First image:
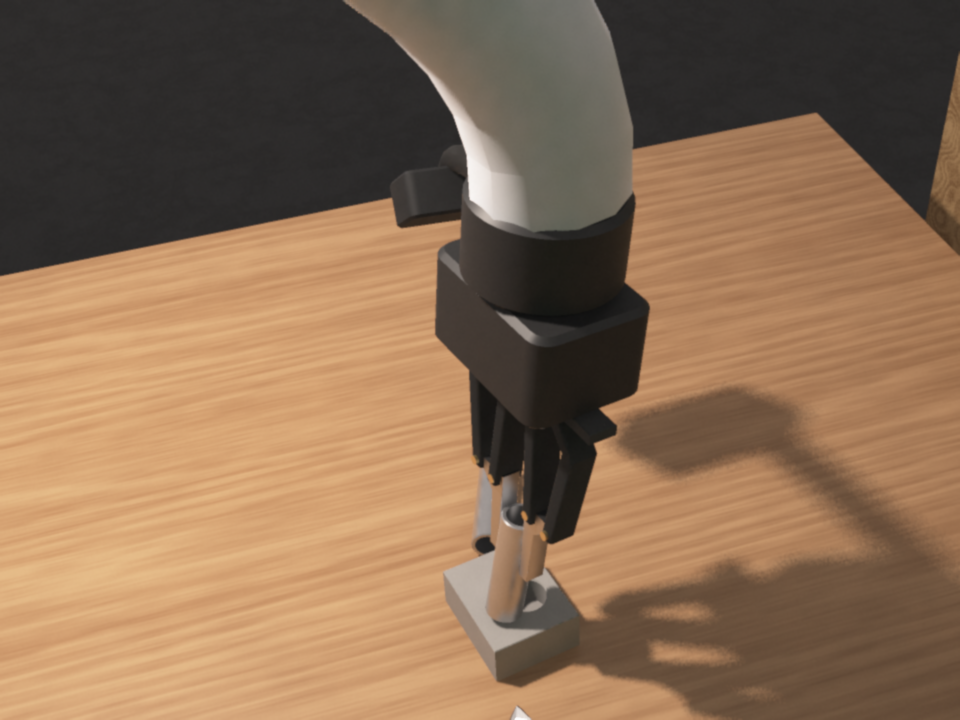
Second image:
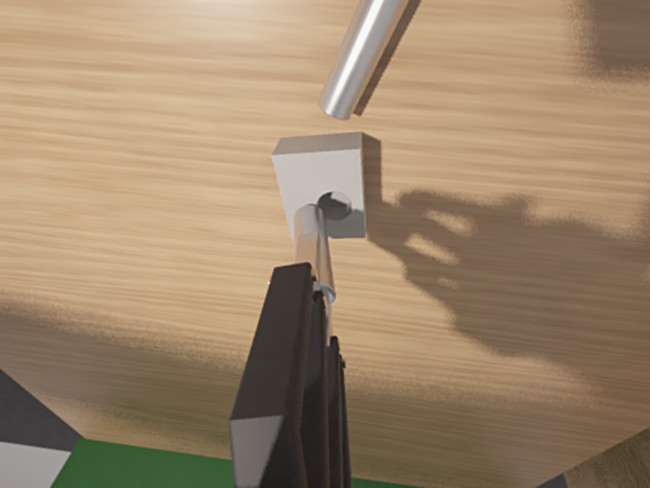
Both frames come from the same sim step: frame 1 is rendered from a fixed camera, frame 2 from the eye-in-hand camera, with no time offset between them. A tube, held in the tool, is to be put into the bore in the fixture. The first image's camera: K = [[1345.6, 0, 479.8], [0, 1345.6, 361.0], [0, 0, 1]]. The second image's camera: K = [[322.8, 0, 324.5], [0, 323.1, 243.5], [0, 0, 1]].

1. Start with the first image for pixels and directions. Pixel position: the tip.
(503, 608)

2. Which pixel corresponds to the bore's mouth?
(526, 594)

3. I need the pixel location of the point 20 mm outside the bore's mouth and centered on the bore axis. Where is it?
(525, 568)

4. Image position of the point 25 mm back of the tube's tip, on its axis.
(510, 572)

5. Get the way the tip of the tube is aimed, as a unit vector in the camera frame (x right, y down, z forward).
[-0.12, 0.81, 0.57]

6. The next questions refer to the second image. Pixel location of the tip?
(309, 218)

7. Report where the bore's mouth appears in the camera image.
(334, 207)

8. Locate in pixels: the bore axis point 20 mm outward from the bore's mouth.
(331, 228)

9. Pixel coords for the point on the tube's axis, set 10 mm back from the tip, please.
(310, 228)

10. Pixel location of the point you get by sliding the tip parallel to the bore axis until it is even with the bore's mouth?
(310, 215)

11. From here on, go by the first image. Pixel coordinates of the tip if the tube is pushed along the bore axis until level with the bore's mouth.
(504, 613)

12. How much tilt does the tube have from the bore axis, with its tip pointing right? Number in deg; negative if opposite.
-10

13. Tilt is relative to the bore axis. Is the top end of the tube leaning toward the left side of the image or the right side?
Right side

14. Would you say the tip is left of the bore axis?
yes

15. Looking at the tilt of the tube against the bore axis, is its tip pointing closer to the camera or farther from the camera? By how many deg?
5° closer

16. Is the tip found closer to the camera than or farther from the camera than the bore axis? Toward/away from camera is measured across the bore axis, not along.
closer

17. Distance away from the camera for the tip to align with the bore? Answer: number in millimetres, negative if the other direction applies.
11.2
